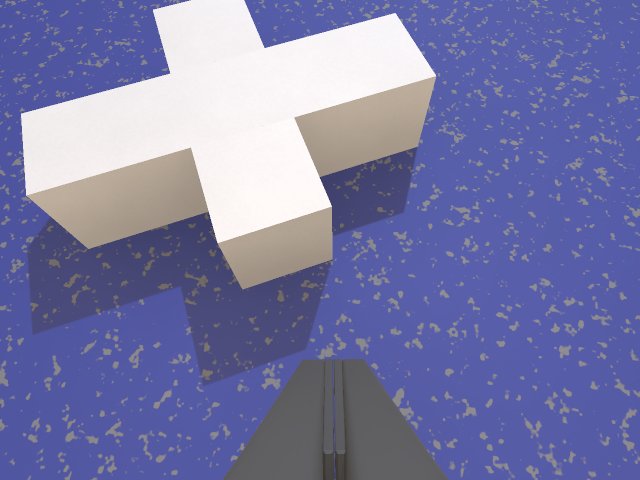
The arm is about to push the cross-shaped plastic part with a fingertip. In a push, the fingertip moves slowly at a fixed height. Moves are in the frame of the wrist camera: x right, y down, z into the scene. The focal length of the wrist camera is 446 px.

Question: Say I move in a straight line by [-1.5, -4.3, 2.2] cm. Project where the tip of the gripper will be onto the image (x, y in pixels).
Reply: [274, 202]

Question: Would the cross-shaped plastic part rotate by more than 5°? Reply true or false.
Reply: false
